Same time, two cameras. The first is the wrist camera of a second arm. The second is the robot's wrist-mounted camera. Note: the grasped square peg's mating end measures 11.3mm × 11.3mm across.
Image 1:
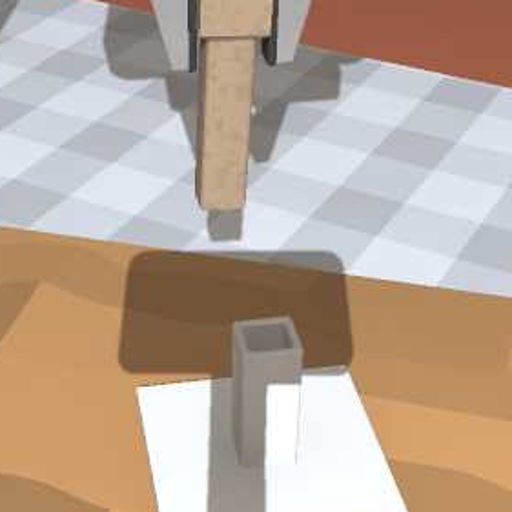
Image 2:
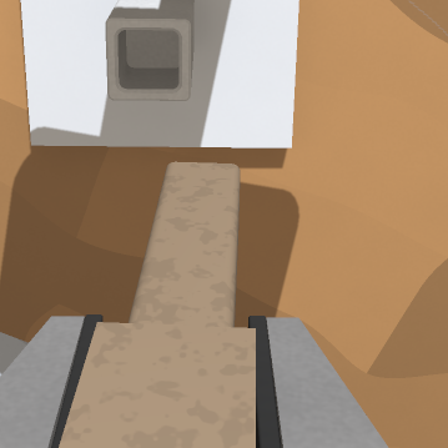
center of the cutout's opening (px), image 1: (267, 335)
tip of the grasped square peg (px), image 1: (219, 199)
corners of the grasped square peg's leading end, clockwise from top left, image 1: (193, 190), (237, 188), (246, 209), (200, 211)
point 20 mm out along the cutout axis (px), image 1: (269, 272)
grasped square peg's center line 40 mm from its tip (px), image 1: (227, 42)
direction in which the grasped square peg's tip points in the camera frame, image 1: [-0.04, 0.80, 0.60]
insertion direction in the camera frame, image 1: [0.01, 0.77, 0.64]
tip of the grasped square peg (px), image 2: (203, 195)
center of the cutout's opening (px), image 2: (148, 60)
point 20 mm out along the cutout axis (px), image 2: (140, 91)
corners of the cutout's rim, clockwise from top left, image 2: (117, 30), (178, 31), (179, 90), (118, 89)
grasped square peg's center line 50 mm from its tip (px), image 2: (171, 429)
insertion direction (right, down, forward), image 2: [-0.01, -0.35, 0.94]
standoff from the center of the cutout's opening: 35.0 mm
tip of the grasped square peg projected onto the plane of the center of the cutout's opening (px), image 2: (204, 121)
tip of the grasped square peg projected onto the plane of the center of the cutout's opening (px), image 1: (219, 313)

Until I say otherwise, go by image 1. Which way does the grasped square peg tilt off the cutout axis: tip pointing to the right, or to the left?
left

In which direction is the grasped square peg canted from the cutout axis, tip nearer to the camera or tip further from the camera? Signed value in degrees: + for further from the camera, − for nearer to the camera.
-3

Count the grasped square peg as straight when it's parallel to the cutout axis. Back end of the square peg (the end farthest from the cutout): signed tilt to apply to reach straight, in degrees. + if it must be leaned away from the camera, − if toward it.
-3°

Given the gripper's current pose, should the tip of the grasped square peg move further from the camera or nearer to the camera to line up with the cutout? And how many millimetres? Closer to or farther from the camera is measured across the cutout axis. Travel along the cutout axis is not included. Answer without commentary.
nearer, 9.7 mm

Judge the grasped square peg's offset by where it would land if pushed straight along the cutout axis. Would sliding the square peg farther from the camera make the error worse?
Yes

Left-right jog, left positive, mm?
-12.9 mm

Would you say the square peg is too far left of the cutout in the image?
Yes
